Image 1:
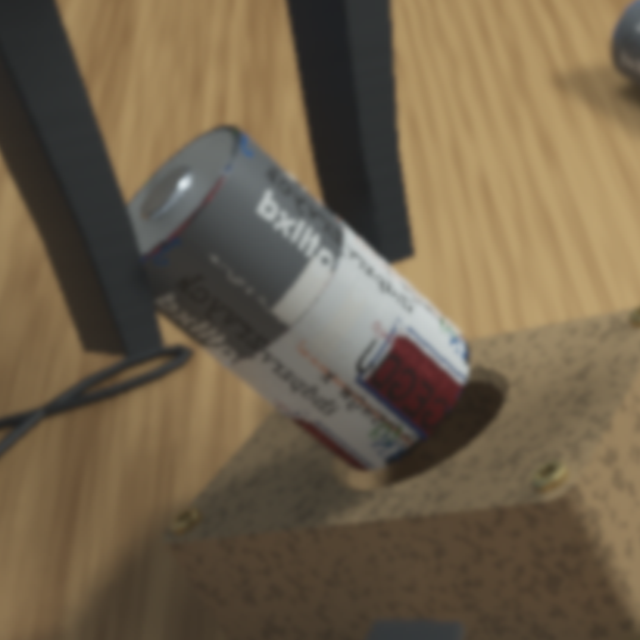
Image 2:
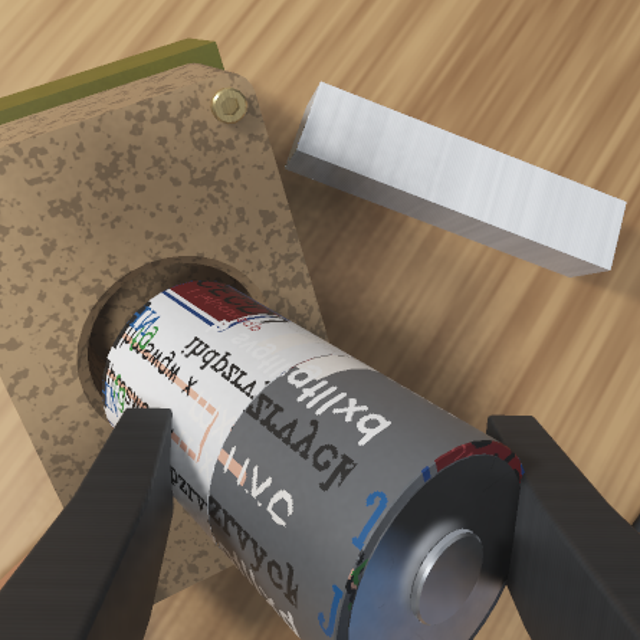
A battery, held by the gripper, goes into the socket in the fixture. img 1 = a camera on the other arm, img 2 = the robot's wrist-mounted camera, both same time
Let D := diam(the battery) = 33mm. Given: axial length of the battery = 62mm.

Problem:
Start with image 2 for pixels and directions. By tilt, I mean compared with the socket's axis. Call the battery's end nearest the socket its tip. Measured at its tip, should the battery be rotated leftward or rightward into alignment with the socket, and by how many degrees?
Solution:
Rightward, 17°
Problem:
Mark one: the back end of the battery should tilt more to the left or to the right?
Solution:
left
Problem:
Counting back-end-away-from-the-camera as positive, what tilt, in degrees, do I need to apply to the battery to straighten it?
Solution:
-8 degrees
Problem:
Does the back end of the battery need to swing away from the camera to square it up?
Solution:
No
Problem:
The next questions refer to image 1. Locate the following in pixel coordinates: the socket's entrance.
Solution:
[419, 425]
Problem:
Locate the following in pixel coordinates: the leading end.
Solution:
[404, 398]
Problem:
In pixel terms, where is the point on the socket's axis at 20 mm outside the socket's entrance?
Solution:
[371, 341]
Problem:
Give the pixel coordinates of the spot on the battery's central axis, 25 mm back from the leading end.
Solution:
[314, 321]
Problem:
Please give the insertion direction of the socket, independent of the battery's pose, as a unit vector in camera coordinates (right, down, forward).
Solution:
[0.42, 0.84, 0.35]
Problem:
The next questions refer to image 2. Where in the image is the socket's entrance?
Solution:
[180, 351]
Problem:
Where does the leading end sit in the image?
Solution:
[187, 366]
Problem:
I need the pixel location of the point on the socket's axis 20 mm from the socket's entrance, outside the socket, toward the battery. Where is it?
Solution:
[202, 402]
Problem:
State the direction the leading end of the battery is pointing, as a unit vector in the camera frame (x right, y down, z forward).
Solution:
[-0.60, -0.23, 0.77]
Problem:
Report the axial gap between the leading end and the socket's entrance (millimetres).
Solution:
7
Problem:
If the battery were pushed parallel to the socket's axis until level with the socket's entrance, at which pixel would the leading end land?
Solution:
[180, 351]
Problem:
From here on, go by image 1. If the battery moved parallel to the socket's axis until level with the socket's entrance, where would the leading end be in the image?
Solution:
[419, 425]
